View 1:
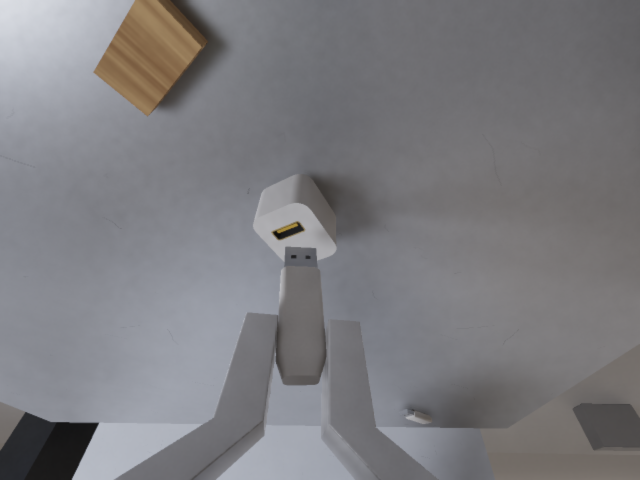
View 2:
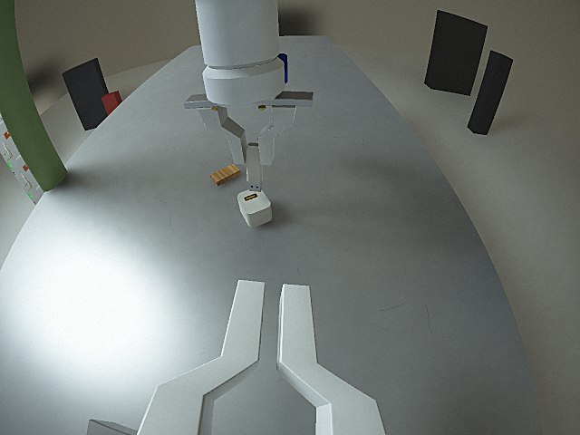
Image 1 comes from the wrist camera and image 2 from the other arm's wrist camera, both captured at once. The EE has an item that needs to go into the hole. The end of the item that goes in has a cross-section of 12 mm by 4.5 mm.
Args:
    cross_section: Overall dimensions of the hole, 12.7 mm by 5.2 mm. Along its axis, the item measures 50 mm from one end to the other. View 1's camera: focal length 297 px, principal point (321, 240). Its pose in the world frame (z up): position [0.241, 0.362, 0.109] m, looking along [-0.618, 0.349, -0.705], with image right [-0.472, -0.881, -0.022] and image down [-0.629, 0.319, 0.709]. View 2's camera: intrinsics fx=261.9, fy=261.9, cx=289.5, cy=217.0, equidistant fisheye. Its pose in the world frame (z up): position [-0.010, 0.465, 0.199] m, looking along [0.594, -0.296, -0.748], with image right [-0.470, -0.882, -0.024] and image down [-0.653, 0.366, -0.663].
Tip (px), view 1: (300, 251)
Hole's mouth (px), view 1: (288, 231)
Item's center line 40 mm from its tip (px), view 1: (301, 345)
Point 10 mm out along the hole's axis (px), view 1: (285, 248)
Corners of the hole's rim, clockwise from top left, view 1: (271, 232), (298, 221), (304, 230), (278, 240)
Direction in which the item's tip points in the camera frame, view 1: [-0.06, -0.66, 0.75]
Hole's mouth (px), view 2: (250, 197)
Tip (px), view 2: (255, 190)
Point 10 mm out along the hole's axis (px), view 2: (249, 189)
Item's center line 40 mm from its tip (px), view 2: (254, 154)
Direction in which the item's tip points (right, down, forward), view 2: [-0.06, 0.71, 0.70]
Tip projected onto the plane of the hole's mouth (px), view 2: (256, 197)
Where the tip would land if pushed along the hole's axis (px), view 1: (302, 233)

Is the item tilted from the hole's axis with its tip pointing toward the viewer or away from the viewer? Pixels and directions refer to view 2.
Toward

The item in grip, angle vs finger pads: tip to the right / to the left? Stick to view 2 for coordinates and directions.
Left

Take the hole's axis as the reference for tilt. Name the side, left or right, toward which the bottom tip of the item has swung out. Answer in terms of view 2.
left

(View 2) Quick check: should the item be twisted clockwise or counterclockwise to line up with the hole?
counterclockwise

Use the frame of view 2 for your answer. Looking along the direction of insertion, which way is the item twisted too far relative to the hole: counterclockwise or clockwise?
clockwise

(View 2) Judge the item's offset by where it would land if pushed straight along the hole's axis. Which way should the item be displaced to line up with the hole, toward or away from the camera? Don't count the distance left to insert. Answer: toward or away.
away

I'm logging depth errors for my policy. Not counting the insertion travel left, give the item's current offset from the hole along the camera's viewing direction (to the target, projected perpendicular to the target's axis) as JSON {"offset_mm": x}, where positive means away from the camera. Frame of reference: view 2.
{"offset_mm": -2}

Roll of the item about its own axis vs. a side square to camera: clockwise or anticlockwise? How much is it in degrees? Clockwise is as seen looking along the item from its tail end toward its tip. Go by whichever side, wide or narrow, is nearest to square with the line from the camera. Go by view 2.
Can't tell exactly from this view: somewhere between 25.0 deg clockwise and 4.0 deg anticlockwise. A closer look or another angle would help.

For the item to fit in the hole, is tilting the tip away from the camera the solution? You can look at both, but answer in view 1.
No

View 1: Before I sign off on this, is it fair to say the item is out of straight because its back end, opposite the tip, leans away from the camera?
No
